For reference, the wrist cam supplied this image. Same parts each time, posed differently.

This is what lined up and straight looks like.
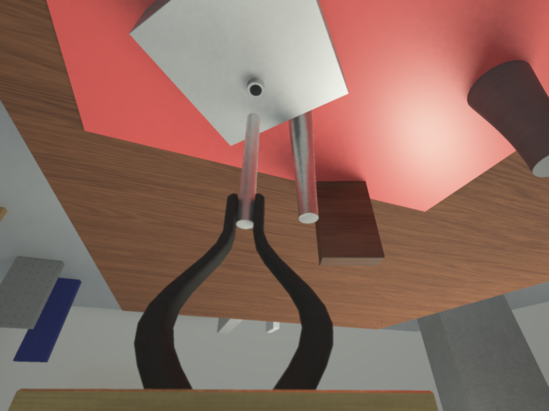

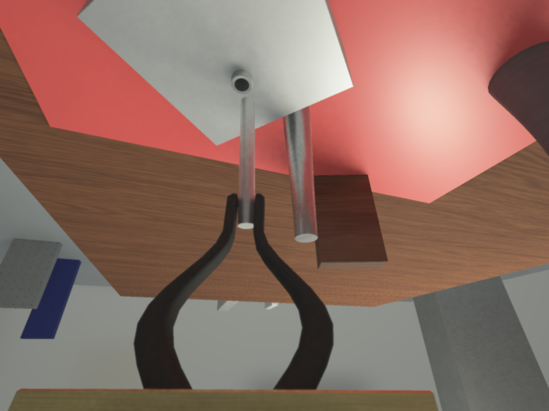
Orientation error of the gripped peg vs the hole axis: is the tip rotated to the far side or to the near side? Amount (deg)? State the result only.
near side, 5°
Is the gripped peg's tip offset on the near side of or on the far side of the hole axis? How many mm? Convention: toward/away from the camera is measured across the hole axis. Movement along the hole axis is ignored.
far side, 6 mm
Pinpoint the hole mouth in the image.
[241, 84]
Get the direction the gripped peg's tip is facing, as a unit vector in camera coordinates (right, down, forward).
[-0.03, -0.91, 0.41]
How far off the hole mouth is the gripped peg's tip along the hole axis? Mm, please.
5 mm

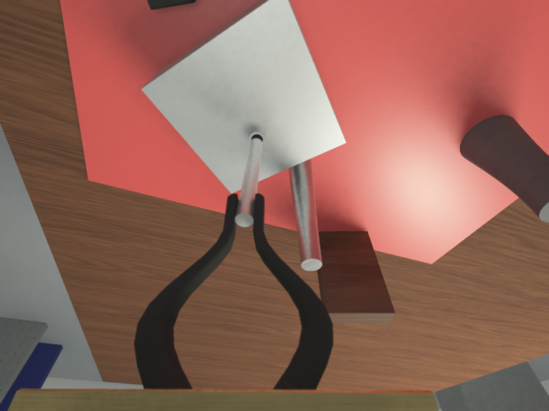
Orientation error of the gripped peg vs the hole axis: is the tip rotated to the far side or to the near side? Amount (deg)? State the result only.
far side, 4°
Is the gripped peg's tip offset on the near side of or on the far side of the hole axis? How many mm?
near side, 4 mm
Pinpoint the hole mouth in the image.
[257, 139]
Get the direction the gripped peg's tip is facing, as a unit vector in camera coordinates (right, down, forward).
[0.02, -0.62, 0.78]
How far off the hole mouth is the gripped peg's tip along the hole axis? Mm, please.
12 mm
